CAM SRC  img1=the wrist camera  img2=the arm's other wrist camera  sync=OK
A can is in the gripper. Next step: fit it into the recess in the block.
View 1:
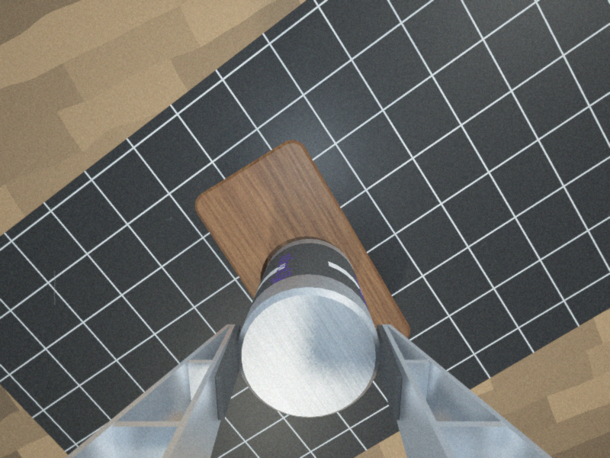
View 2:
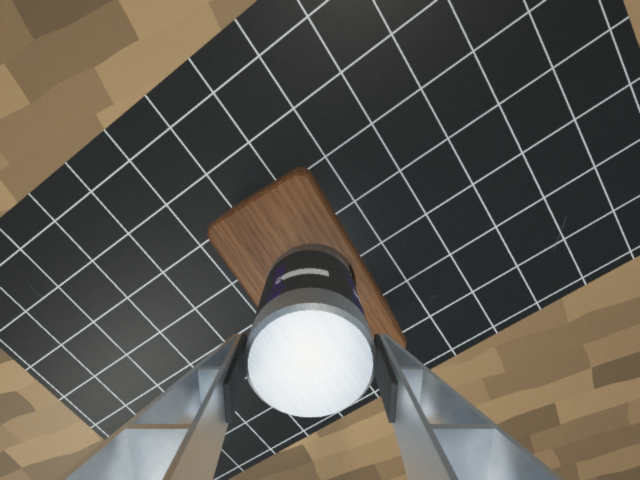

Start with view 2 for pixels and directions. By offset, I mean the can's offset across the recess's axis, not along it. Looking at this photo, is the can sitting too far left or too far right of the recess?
It's sitting too far left.
